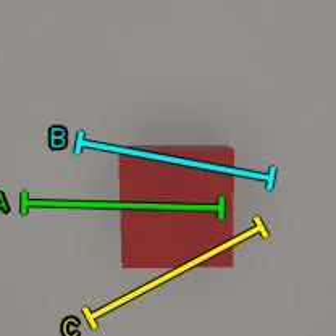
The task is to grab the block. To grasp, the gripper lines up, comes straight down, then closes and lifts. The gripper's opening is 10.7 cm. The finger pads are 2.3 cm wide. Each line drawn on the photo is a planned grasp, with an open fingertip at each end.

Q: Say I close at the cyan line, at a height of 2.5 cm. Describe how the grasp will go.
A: It's held firmly, and lifts cleanly.
